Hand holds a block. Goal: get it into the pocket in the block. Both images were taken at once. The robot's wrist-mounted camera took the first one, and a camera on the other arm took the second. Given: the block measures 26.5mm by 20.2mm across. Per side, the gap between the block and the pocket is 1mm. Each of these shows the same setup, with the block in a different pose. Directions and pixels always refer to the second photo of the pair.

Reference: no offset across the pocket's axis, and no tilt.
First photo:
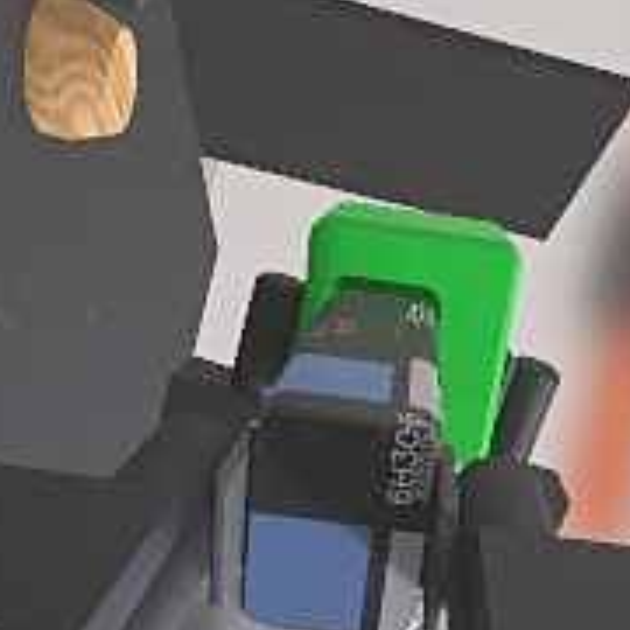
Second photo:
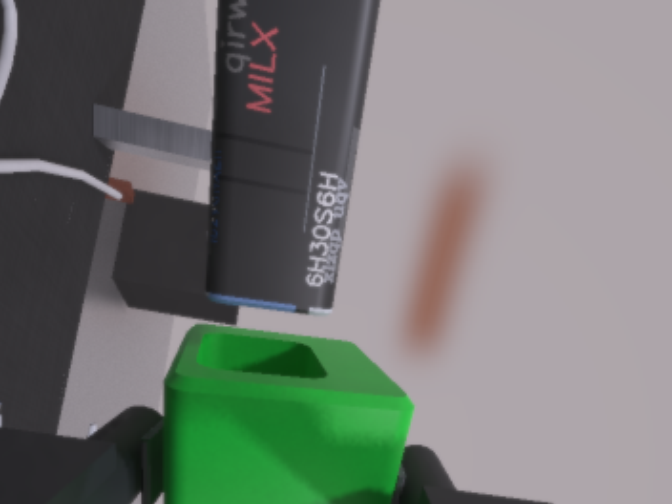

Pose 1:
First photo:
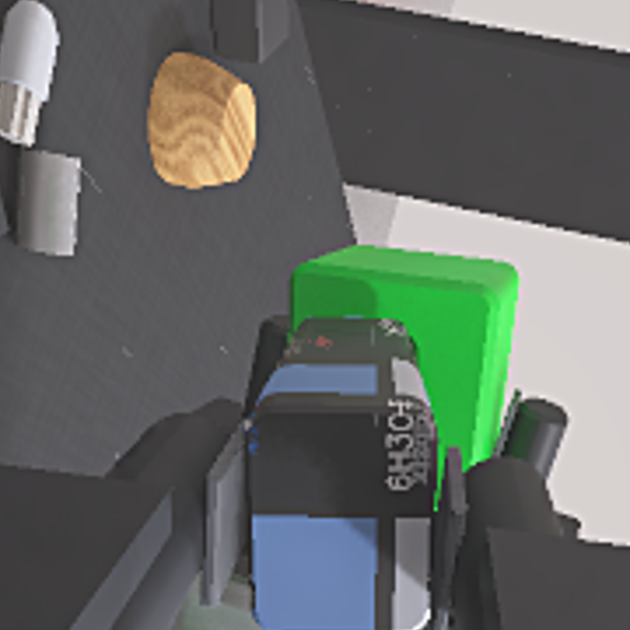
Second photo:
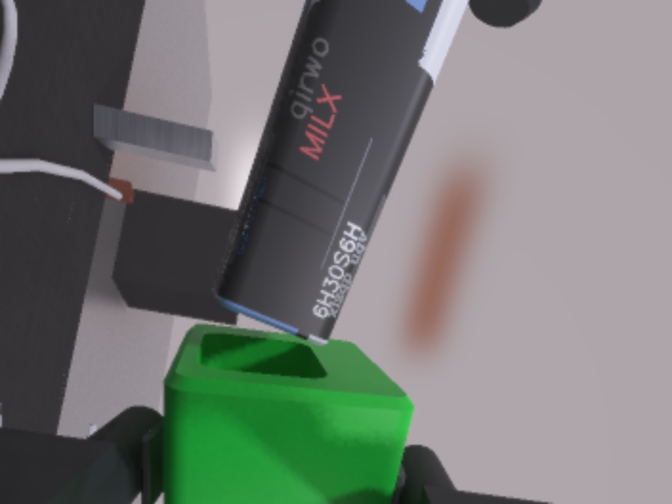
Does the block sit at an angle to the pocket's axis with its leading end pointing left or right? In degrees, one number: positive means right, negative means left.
-15
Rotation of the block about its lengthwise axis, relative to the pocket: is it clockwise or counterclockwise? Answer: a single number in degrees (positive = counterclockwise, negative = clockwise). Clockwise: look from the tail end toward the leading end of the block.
4
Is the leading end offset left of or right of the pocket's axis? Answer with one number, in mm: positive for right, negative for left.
0.1
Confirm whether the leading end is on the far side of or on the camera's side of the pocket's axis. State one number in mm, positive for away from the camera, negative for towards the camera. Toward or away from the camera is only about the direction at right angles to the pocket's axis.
3.5
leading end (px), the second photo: (264, 318)
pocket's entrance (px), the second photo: (260, 353)
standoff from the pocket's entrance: 5.9 mm

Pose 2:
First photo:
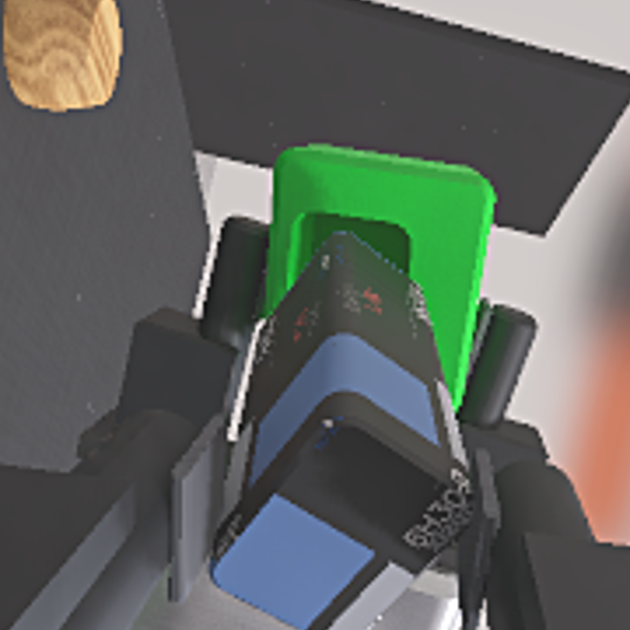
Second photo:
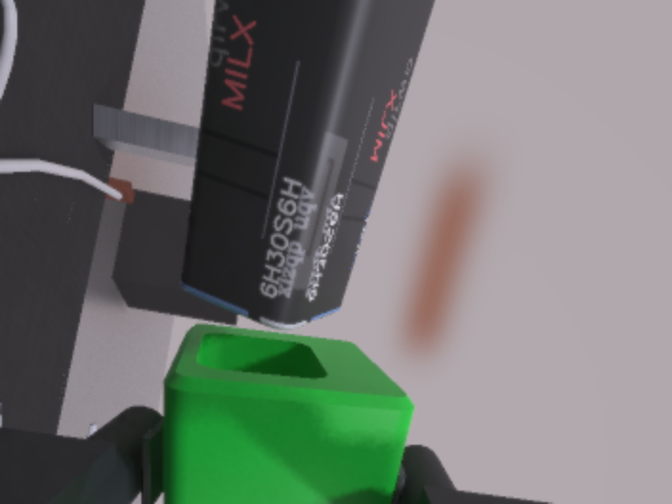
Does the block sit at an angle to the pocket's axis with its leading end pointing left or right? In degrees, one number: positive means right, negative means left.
-7
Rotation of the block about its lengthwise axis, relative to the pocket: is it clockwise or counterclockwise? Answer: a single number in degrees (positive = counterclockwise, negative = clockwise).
-31
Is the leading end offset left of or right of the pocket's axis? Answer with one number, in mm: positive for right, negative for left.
0.2
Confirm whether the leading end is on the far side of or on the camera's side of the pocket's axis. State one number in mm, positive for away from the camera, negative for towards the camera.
-2.1
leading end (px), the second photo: (267, 300)
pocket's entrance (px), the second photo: (260, 353)
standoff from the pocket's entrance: 9.8 mm

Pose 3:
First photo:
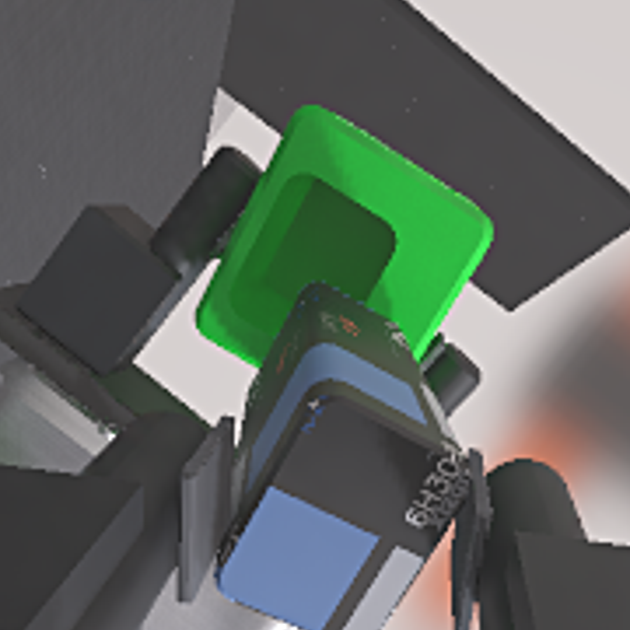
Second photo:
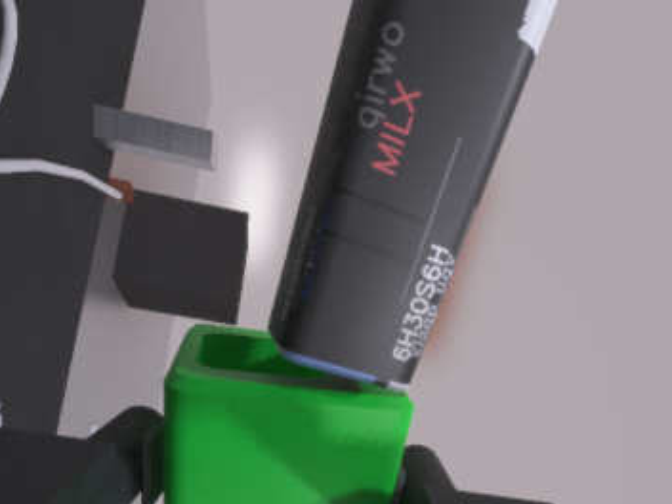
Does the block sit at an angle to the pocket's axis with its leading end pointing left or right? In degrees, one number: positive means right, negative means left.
-9
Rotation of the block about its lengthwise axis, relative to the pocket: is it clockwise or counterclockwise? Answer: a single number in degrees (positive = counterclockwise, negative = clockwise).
0
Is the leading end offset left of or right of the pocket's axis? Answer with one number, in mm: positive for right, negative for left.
12.1
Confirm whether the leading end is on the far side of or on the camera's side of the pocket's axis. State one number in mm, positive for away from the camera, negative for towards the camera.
-11.5
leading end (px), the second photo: (330, 358)
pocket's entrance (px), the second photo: (260, 353)
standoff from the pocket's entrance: 3.4 mm

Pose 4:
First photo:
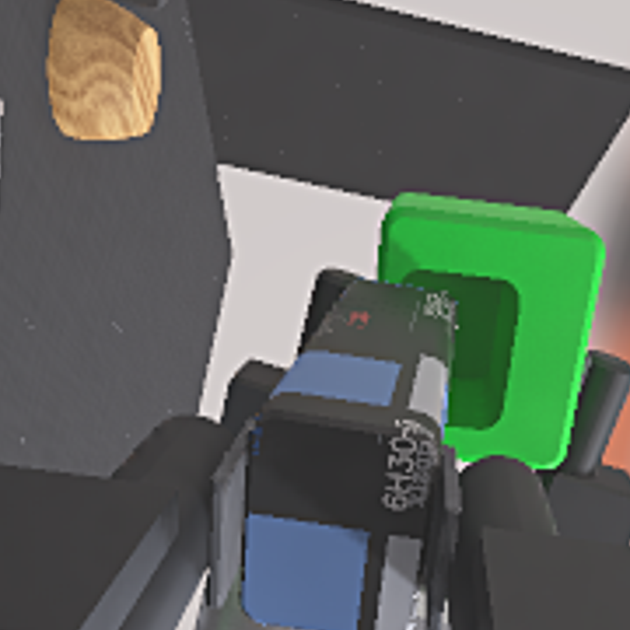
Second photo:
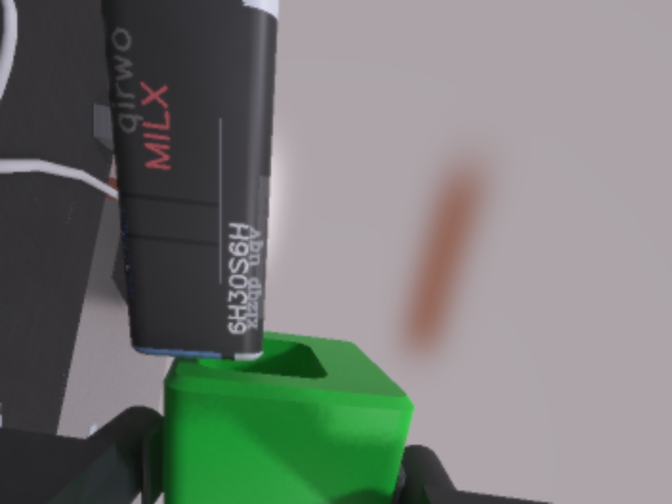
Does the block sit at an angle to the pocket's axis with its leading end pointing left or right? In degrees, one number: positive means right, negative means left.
3
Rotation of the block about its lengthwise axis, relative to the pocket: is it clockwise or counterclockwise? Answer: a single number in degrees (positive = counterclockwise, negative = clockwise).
-1
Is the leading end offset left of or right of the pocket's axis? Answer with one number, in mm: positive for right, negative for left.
-10.4
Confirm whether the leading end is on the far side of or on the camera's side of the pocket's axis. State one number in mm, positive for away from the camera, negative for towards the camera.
-1.7
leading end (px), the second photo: (203, 337)
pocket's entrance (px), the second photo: (260, 353)
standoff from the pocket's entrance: 1.9 mm

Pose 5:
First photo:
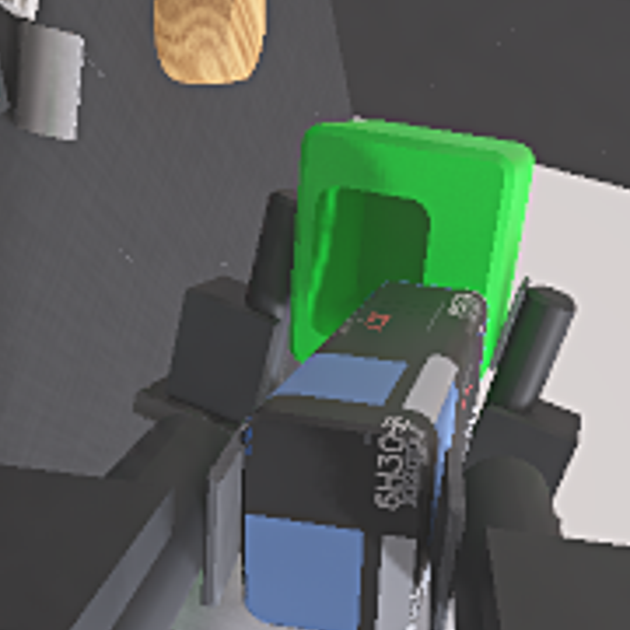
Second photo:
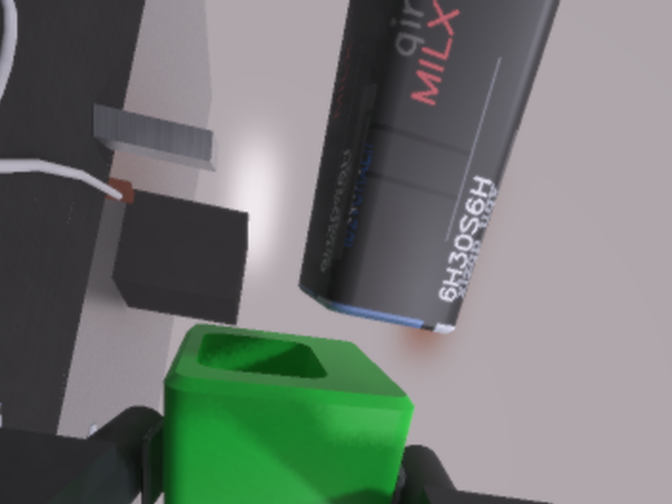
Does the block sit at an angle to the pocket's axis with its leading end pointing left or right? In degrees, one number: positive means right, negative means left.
-3
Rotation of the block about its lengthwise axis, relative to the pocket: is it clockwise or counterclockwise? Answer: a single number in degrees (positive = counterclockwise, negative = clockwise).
3
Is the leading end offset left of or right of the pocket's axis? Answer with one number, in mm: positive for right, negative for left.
17.5
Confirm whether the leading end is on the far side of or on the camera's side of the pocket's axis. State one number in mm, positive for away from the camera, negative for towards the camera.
-8.1
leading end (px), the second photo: (367, 309)
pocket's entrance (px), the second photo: (260, 353)
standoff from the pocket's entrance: 11.5 mm
